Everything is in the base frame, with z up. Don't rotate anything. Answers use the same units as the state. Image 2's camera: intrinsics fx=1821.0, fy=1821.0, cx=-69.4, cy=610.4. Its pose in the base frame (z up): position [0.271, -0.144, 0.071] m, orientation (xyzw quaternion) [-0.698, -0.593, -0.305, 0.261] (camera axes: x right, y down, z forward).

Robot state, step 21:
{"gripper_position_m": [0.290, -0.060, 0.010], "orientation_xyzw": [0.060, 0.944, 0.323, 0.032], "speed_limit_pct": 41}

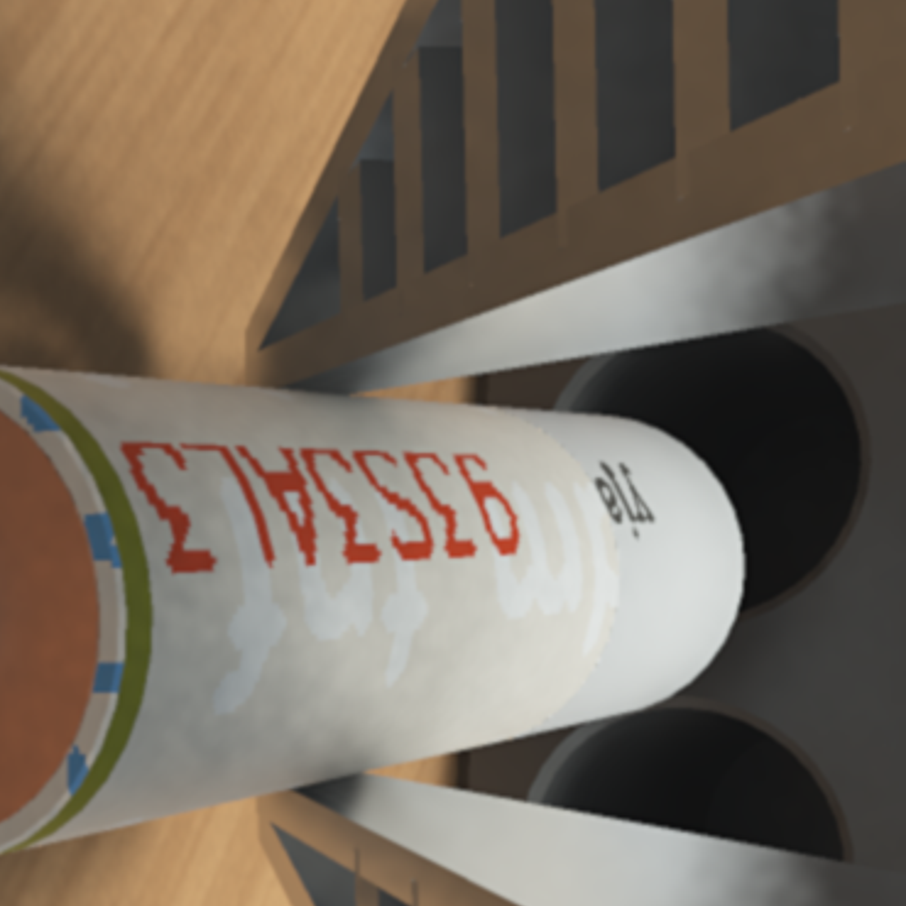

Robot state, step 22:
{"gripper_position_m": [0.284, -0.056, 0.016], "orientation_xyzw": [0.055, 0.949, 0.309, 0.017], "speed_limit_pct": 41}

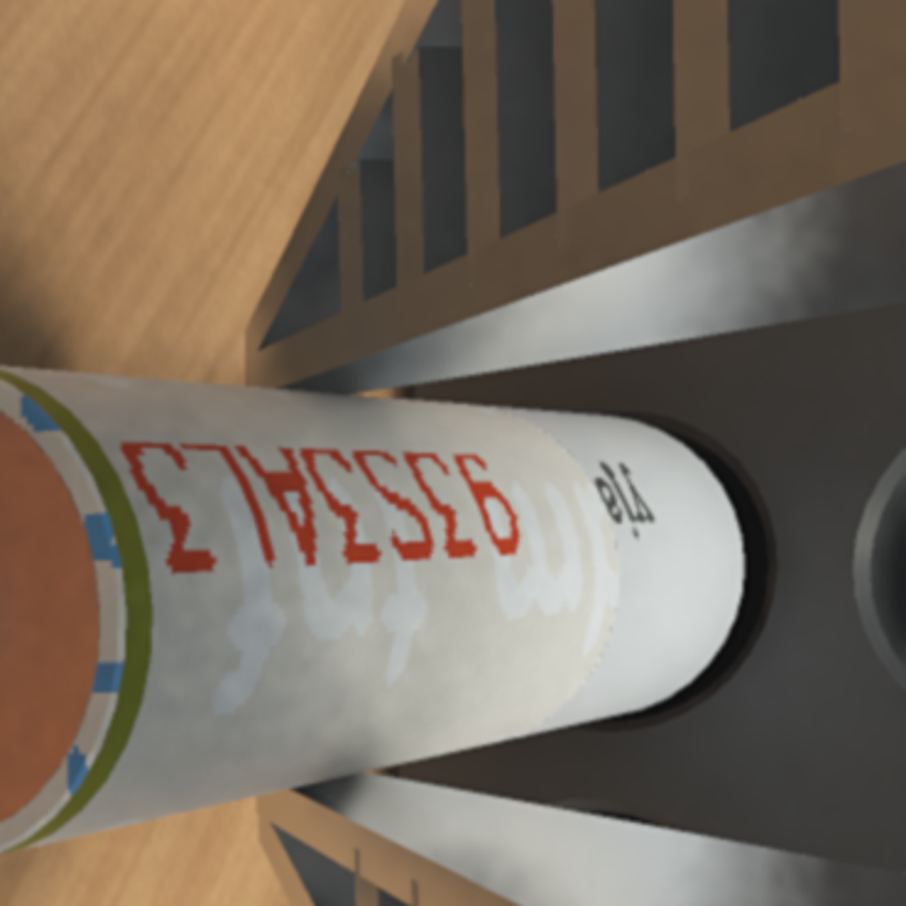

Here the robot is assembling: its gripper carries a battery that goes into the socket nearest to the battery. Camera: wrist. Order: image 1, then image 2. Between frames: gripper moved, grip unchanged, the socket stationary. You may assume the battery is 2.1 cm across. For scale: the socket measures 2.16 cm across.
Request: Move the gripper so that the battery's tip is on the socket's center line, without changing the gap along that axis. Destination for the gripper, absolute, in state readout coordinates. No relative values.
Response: [0.284, -0.056, 0.016]

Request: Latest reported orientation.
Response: [0.055, 0.949, 0.309, 0.017]

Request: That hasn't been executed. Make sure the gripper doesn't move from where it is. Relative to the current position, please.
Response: [0.000, 0.000, 0.000]
